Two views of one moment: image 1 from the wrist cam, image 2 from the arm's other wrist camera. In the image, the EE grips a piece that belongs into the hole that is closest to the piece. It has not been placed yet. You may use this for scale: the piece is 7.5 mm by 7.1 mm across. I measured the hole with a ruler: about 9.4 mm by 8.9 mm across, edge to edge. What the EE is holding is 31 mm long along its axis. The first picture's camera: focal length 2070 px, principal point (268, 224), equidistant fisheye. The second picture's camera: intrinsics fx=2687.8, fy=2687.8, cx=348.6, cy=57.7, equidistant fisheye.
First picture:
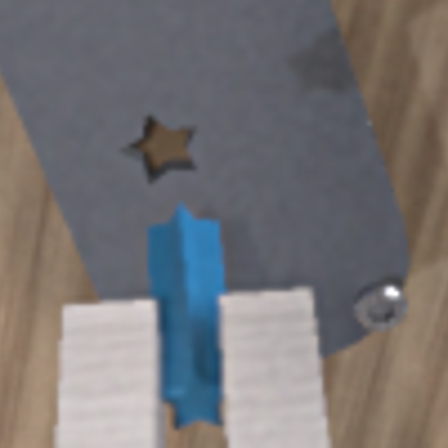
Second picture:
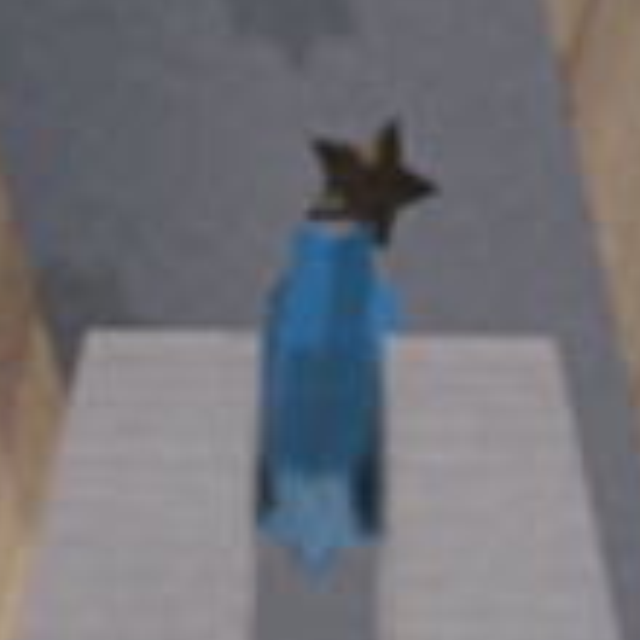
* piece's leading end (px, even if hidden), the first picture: (183, 232)
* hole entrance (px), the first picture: (161, 149)
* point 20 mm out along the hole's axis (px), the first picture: (163, 248)
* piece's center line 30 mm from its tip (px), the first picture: (195, 398)
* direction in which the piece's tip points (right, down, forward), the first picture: [-0.07, -0.51, 0.86]
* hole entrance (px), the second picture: (367, 184)
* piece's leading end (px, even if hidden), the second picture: (333, 270)
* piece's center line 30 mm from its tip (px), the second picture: (314, 506)
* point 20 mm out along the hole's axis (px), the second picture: (370, 294)
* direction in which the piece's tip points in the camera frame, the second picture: [0.03, -0.30, 0.95]
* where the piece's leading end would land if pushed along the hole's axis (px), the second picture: (334, 180)
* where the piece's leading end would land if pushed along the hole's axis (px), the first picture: (180, 150)

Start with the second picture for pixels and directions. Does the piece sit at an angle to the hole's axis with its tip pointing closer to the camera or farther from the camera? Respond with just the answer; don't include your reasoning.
closer

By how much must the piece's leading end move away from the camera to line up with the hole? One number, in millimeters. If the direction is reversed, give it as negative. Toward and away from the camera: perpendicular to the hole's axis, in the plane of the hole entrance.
+0.3

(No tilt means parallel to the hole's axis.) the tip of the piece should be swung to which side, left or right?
left

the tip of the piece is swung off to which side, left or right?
right

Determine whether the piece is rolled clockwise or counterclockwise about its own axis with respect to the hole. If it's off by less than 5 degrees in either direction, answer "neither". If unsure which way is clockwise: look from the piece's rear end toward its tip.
clockwise

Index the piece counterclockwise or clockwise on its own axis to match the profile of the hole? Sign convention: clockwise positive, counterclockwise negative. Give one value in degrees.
-14.4

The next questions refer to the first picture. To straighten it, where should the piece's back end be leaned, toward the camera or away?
It should be leaned away from the camera.

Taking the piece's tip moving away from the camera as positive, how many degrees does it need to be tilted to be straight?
-2.2°
